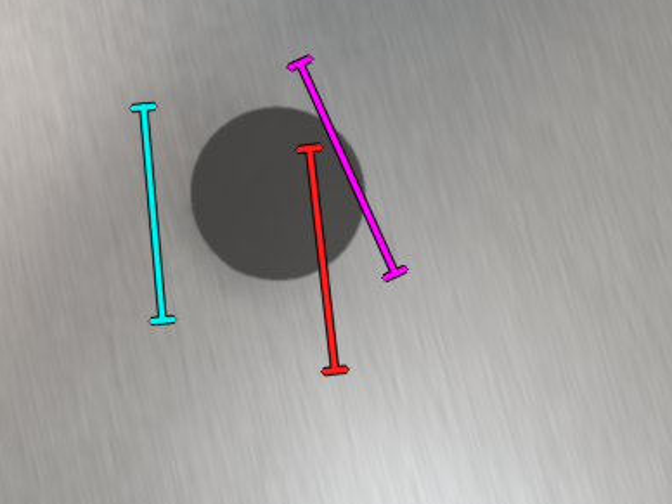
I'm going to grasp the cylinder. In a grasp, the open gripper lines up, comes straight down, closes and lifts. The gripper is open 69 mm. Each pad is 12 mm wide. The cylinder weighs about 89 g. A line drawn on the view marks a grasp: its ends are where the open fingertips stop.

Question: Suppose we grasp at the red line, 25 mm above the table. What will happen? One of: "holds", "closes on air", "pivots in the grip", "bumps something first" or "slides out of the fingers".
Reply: bumps something first
